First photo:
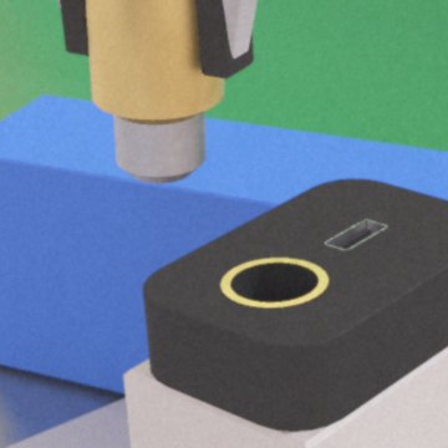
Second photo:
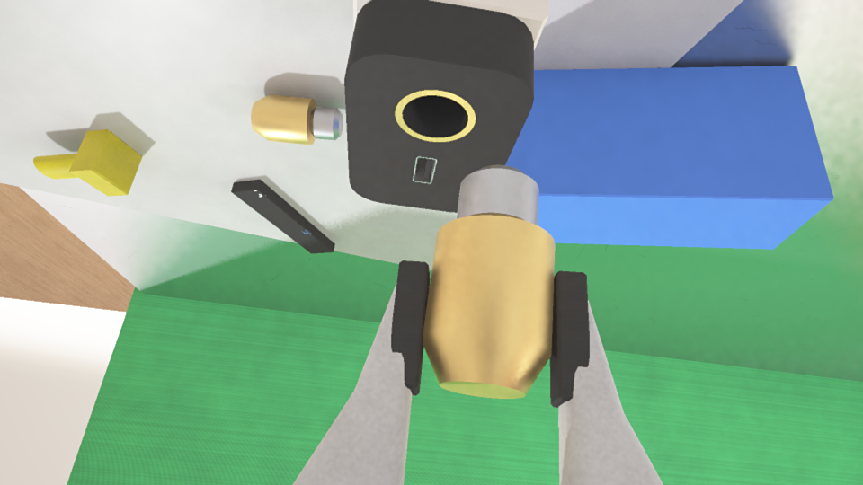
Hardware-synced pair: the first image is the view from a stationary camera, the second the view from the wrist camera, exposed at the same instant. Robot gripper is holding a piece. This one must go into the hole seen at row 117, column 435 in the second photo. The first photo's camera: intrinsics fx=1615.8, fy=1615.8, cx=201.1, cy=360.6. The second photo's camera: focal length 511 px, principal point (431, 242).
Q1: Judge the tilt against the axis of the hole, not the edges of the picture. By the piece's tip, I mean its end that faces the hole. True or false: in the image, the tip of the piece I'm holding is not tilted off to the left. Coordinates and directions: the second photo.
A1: True

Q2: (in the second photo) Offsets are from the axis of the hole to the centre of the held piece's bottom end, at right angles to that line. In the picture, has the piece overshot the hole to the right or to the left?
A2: It has overshot to the right.

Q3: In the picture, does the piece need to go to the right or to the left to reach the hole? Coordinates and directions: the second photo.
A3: It needs to go to the left.

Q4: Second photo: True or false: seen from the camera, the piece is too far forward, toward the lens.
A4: True

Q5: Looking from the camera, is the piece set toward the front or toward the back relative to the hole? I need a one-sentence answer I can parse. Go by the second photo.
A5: It is set toward the front.

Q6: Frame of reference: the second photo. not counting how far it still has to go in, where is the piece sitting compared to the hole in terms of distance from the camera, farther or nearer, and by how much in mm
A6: nearer, 10.7 mm
